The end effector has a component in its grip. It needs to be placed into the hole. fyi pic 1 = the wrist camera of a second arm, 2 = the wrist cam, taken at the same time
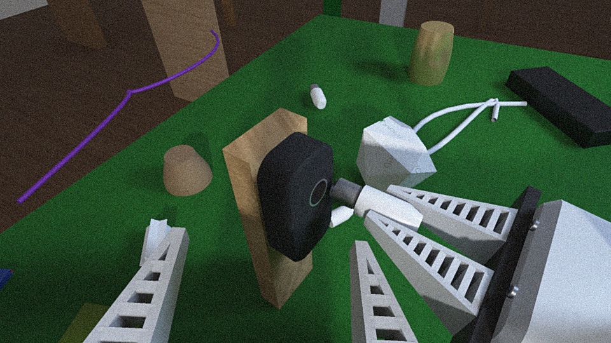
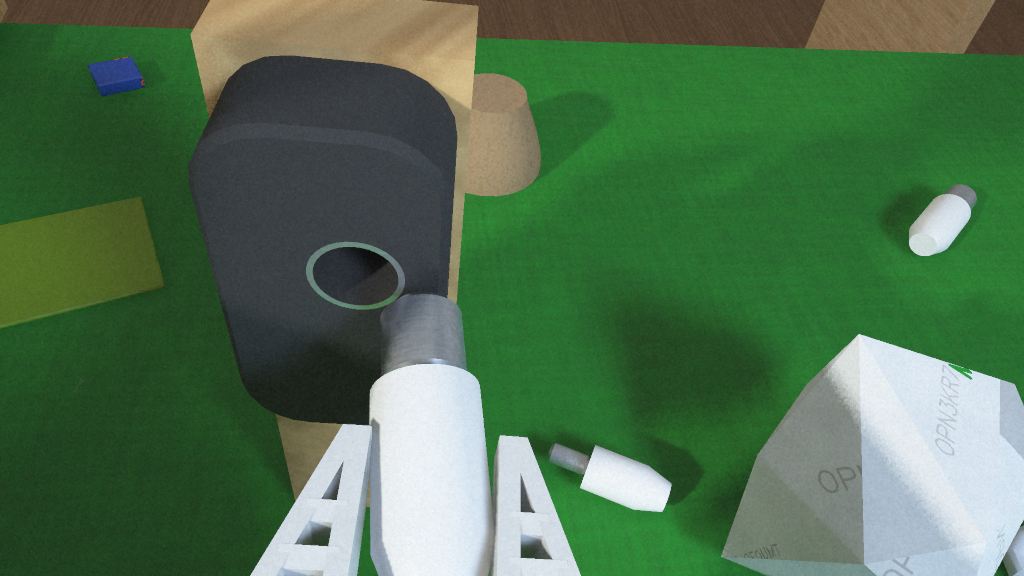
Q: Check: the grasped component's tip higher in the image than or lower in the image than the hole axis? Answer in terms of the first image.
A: Higher
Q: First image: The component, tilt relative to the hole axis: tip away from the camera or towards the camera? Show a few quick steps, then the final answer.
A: If it were straight, the component would be seen about 69° from end-on
It's seen about 78° from end-on
Its back end leans 78 - 69 = 9° away from the camera, so its tip points towards the camera
Answer: Towards
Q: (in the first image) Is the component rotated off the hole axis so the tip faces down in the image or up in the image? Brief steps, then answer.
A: Tip at (333, 187)
30 mm back along its center line: (392, 213)
If it were straight, that would be at (390, 215)
The difference has a component of 2.9 px up in the image
At about 2.23 px/mm, that's 2.9 / 2.23 = 1.3 mm
Its back end leans asin(1.3 / 30) = 2° that way, so its tip points down in the image
Answer: Down
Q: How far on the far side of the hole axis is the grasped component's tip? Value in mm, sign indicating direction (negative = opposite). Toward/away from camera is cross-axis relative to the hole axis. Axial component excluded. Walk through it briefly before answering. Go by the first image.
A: The first image: tip at (333, 187), hole at (318, 192)
The second image: tip at (420, 308), hole at (355, 277)
Let g be the gap along the axis, d the offset away from the first image's camera, and s the offset downward in the first image
s ≈ -5.3 mm
In the first image it looks 5.2 mm out along the axis: 0.92 g + 0.39 d + 0.01 s = 5.2
In the second image it looks 10.0 mm across the axis (right is positive): 0.74 d - 0.67 s = 10.0
Solving: g = 2.0 mm, d = 8.7 mm
Answer: +8.7
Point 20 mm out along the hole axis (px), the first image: (356, 212)
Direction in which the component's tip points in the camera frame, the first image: [-0.87, -0.39, 0.31]
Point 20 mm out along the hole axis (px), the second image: (333, 392)
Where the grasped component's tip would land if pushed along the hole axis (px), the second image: (421, 298)
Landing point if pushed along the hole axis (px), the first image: (329, 185)
